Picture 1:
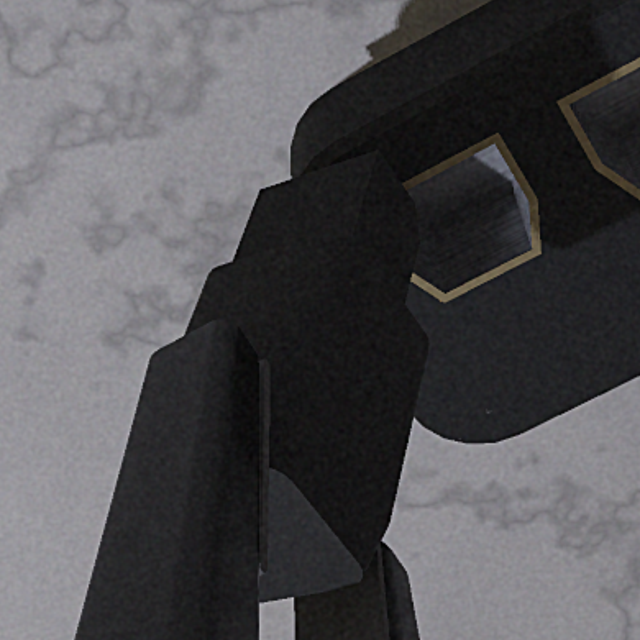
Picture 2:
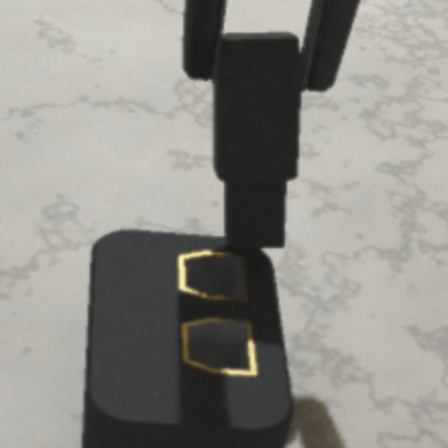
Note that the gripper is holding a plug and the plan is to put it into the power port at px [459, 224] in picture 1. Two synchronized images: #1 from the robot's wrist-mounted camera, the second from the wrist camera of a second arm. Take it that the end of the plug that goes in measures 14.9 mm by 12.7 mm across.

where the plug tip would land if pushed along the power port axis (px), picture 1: [347, 195]
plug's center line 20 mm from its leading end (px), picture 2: [255, 149]

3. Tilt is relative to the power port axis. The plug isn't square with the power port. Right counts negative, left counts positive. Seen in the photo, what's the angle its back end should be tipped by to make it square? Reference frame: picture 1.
-16°
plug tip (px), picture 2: [253, 240]
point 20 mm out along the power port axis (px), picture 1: [481, 316]
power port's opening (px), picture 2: [212, 275]
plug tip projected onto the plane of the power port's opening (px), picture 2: [250, 255]

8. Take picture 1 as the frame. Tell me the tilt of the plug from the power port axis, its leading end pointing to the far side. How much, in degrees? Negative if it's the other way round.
-14
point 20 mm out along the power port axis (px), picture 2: [225, 196]

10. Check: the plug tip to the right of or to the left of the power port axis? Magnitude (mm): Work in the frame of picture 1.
11.5 mm left
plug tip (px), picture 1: [349, 211]

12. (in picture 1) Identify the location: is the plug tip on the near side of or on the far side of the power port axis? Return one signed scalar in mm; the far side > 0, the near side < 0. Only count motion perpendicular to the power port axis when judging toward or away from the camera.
-5.7

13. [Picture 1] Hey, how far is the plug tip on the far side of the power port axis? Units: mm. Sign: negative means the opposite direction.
-5.7
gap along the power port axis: 4.0 mm
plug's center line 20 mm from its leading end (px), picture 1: [306, 347]
